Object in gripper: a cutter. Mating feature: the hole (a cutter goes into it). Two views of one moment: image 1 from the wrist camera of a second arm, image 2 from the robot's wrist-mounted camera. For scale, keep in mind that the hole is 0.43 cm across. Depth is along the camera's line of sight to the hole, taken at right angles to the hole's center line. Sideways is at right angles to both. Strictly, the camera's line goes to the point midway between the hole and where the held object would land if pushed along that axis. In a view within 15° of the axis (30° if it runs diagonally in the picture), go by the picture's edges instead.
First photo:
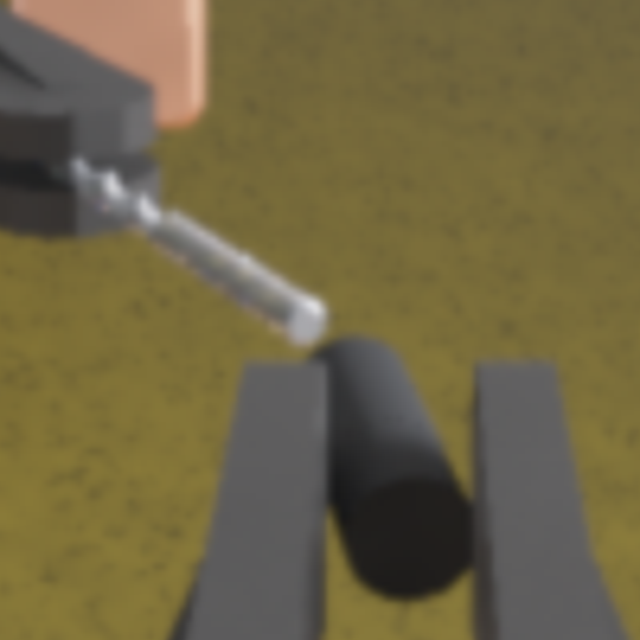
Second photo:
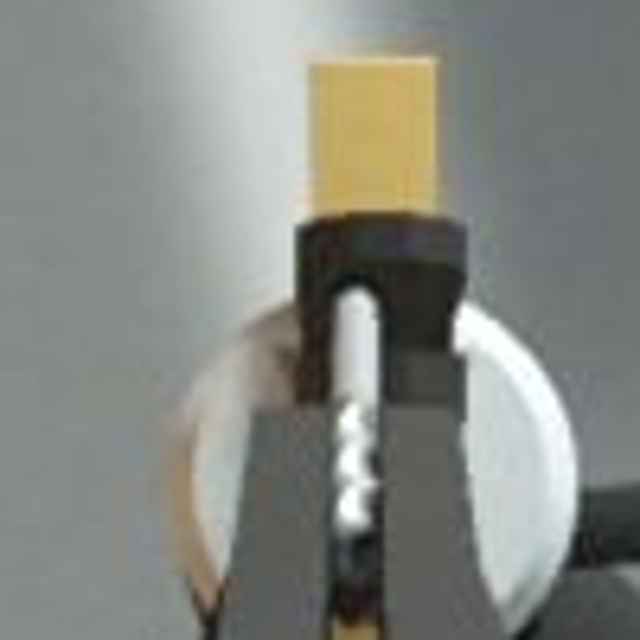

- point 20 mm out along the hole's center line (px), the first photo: x=312, y=296
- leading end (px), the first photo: x=306, y=324
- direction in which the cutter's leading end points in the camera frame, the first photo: [0.45, 0.36, -0.82]
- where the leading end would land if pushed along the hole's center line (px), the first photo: x=333, y=392
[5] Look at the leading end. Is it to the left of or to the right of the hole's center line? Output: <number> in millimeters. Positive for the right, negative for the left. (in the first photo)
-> -1.1
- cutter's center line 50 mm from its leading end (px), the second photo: x=355, y=557
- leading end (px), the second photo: x=355, y=309
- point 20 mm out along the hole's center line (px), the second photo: x=355, y=290
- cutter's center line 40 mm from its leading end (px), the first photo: x=103, y=189
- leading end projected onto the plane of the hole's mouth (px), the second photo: x=355, y=315
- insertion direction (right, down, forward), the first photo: [0.14, 0.40, -0.91]
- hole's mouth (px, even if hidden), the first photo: x=350, y=391
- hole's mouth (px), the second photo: x=355, y=301
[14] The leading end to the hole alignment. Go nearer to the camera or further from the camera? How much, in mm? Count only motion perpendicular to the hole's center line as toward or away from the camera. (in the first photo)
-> further, 0.4 mm
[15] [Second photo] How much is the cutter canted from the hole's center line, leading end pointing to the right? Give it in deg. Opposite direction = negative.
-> 0
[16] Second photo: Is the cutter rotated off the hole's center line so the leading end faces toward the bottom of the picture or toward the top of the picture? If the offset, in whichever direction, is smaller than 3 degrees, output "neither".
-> up
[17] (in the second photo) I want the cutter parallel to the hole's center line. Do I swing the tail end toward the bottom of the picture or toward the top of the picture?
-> up
